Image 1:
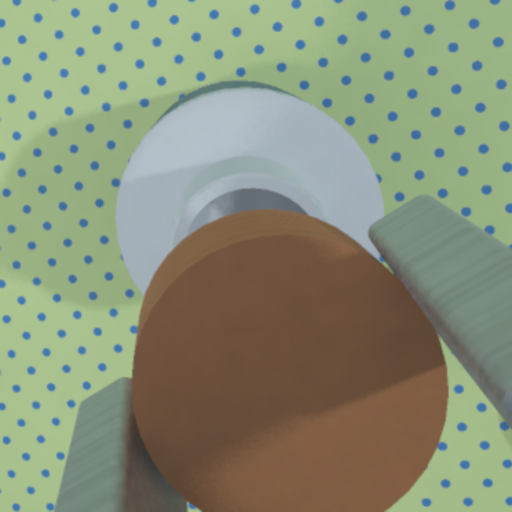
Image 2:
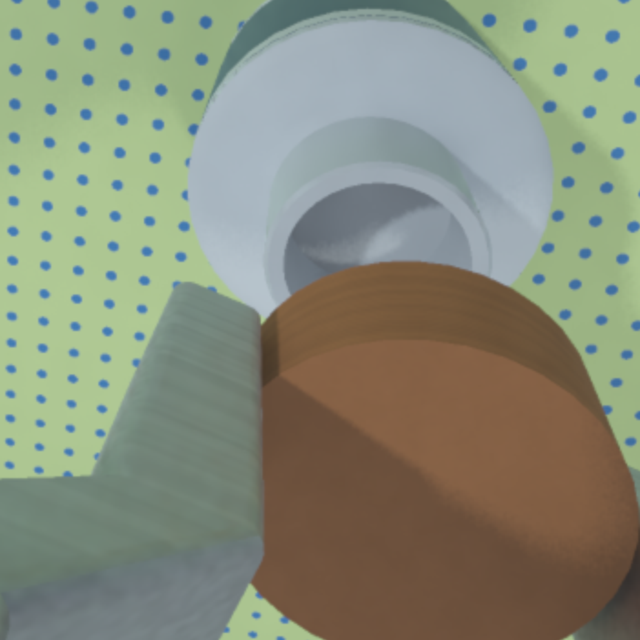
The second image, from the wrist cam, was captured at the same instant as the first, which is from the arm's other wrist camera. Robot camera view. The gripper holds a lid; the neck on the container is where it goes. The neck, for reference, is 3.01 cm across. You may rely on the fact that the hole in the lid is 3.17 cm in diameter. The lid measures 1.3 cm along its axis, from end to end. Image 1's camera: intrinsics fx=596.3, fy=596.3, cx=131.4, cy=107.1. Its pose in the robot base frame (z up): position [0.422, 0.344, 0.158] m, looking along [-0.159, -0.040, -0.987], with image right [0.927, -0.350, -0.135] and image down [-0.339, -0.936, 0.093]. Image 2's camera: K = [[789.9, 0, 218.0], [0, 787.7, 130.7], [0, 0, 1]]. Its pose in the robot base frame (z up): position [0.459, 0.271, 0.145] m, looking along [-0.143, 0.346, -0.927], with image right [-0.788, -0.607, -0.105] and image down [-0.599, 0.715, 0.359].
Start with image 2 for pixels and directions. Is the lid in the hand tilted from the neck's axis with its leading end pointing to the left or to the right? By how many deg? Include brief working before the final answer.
Leading end at (408,414)
10 mm back along its center line: (413,490)
If it were straight, that would be at (422,494)
The difference has a component of 7.7 px to the left
At about 11.76 px/mm, that's 7.7 / 11.76 = 0.7 mm
Its tail end leans asin(0.7 / 10) = 4° that way, so its leading end points to the right
Answer: right, 4°
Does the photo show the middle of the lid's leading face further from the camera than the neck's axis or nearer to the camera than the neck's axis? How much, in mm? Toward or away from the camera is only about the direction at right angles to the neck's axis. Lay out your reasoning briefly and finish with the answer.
Image 2: leading end at (408,414), neck at (376,266)
Image 1: leading end at (268,337), neck at (252,255)
Let g be the gap along the axis, d the offset away from image 2's camera, and s the offset to the right in image 2
s ≈ 0.9 mm
In image 2 it looks 14.6 mm out along the axis: 0.52 g + 0.86 d - 0.01 s = 14.6
In image 1 it looks 10.6 mm out along the axis: 0.33 g - 0.49 d + 0.81 s = 10.6
Solving: g = 29.1 mm, d = -0.6 mm
Answer: nearer, 0.6 mm
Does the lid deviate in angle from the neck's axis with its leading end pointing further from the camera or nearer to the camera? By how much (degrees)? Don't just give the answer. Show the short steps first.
Leading end at (408,414)
10 mm back along its center line: (413,490)
If it were straight, that would be at (422,494)
The difference has a component of 4.3 px nearer to the camera
At about 8.95 px/mm, that's 4.3 / 8.95 = 0.5 mm
Its tail end leans asin(0.5 / 10) = 3° that way, so its leading end points further from the camera
Answer: further, 3°
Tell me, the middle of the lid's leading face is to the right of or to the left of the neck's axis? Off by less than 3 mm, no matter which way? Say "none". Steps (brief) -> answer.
Leading end at (408,414), neck at (376,266)
Gap along the axis ≈ 29.0 mm
Pushed straight on, it lands at (382,263)
Its miss has a component of 6.8 px to the right
Scale that way ≈ 7.66 px/mm
Offset = 6.8 / 7.66 = 0.9 mm
Answer: none
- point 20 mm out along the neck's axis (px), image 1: (261,302)
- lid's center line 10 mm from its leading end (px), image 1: (282,375)
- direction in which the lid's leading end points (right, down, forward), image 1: [0.07, -0.05, 1.00]
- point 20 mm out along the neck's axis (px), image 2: (391,361)
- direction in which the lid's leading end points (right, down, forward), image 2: [0.18, -0.32, 0.93]
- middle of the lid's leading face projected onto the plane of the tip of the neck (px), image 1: (253,261)
